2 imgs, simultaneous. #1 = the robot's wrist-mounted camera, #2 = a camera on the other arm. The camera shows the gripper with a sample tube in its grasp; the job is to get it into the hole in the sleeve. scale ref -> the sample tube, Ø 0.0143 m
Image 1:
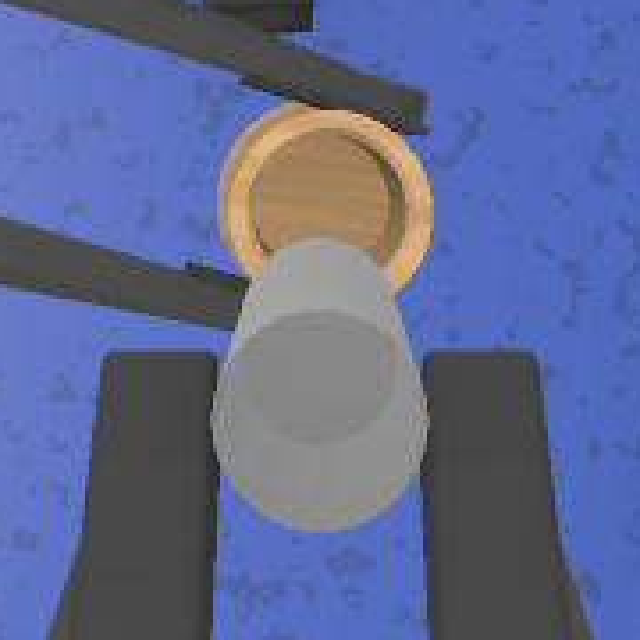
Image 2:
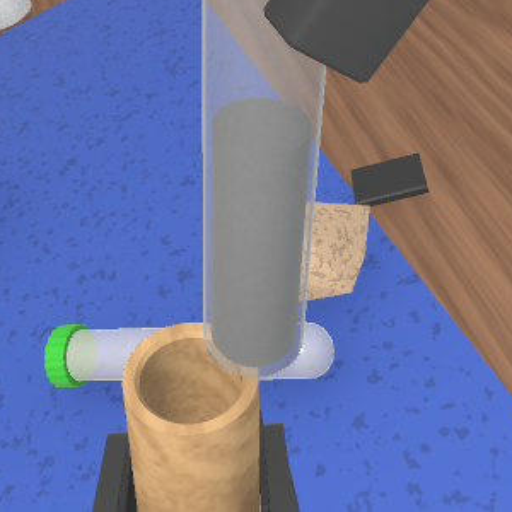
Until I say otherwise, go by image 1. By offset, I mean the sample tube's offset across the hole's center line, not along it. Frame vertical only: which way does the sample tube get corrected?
Toward the top

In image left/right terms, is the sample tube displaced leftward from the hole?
Yes

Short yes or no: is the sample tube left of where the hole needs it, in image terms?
Yes

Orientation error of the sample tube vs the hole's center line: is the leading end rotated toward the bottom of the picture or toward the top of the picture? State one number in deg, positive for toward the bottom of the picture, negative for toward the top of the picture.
-1

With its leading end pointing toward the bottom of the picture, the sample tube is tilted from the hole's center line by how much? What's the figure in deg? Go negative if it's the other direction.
-1

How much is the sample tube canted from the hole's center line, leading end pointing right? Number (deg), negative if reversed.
+2

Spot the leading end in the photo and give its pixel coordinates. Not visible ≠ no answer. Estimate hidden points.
[319, 314]

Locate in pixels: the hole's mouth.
[330, 212]

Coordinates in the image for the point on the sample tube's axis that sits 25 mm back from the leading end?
[319, 346]

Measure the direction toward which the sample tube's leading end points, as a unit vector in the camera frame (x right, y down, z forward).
[0.00, 0.12, 0.99]

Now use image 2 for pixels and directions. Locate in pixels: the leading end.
[253, 339]

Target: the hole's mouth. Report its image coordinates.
[190, 374]

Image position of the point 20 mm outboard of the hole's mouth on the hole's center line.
[184, 270]

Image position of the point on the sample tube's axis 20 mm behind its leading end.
[257, 233]

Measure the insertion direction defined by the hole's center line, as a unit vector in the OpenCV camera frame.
[0.02, 0.88, 0.47]

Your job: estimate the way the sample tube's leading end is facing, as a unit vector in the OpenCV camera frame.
[-0.01, 0.87, 0.49]

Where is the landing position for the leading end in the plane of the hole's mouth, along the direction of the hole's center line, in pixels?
[253, 363]

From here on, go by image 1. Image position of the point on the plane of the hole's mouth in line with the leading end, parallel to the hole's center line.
[318, 310]

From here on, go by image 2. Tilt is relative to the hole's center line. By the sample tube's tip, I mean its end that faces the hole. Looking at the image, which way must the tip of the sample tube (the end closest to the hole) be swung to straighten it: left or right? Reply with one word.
right

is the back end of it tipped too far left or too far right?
right
